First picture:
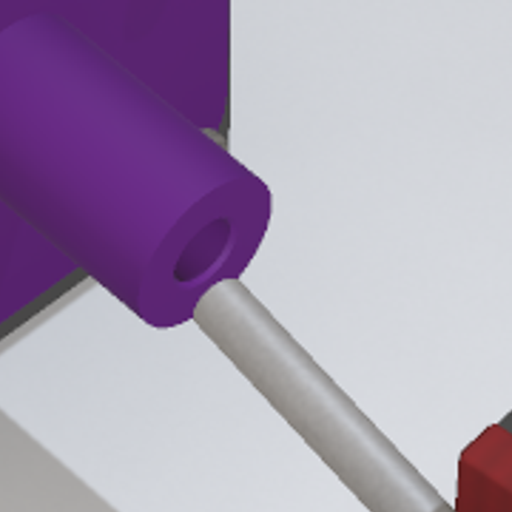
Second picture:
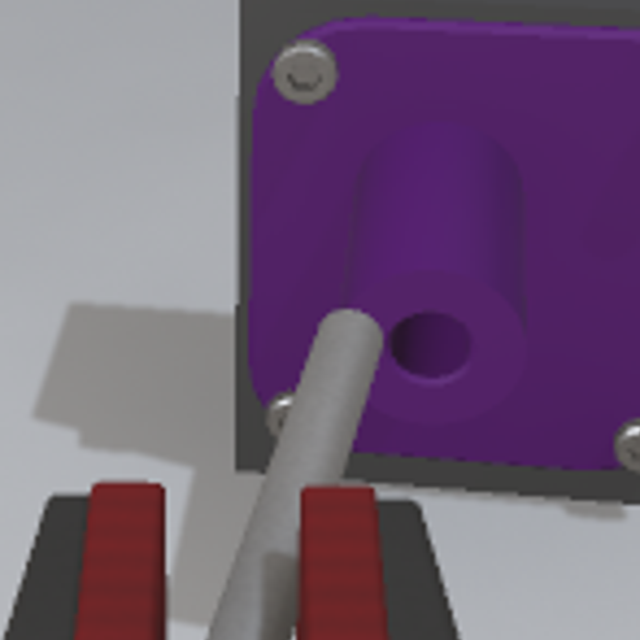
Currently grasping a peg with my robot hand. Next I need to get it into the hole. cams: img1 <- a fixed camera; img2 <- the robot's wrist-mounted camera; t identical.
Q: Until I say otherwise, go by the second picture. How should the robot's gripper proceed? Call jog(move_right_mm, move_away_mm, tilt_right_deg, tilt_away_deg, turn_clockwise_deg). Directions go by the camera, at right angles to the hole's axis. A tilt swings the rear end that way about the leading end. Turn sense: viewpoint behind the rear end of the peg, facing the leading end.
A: jog(7.1, 7.0, 7, 0, 0)
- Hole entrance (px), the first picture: [205, 253]
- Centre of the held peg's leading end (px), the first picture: [218, 302]
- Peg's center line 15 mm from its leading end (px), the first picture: [314, 406]
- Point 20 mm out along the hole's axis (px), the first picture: [351, 374]
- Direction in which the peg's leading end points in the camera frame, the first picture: [-0.60, -0.67, 0.45]
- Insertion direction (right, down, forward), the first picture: [-0.69, -0.60, 0.40]
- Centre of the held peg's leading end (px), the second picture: [350, 337]
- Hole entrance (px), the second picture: [430, 349]
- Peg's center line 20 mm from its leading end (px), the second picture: [303, 477]
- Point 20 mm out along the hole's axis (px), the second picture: [423, 485]
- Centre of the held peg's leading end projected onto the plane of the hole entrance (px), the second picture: [357, 280]
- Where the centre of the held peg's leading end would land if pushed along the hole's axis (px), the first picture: [150, 245]
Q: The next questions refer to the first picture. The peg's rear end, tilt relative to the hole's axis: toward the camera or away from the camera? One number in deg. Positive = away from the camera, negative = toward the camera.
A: -3
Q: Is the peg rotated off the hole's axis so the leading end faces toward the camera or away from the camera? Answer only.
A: Away
